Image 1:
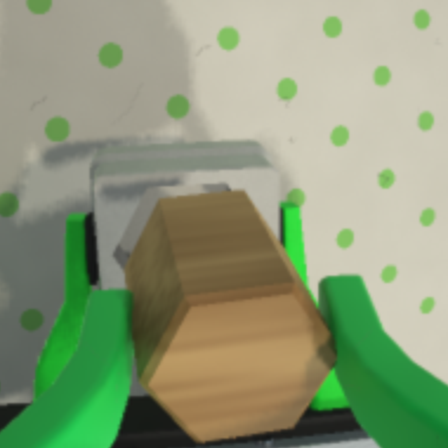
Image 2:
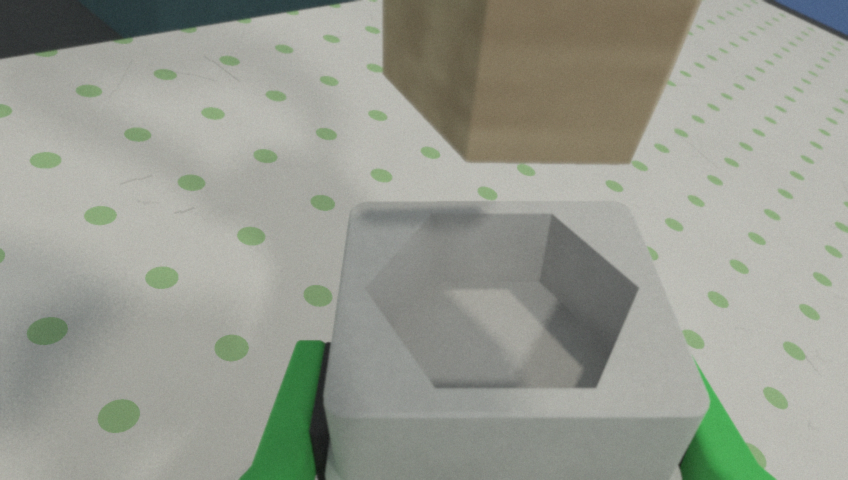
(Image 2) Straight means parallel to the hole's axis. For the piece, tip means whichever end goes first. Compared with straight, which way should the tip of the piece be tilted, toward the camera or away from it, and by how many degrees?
Toward the camera, 8°

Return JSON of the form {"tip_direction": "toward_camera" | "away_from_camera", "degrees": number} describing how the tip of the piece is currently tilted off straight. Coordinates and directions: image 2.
{"tip_direction": "away_from_camera", "degrees": 8}

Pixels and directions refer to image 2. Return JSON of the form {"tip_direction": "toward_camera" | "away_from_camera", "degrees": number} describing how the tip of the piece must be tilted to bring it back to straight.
{"tip_direction": "toward_camera", "degrees": 8}

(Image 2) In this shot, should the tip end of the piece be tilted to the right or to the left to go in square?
It should be tilted to the right.

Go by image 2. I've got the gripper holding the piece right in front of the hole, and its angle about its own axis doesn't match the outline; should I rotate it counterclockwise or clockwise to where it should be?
Rotate it 2° clockwise.

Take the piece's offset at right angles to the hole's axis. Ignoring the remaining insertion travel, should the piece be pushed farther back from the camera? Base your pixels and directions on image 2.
No.

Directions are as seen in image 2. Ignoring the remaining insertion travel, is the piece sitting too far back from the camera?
Yes.

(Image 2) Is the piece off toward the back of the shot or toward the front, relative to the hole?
Toward the back
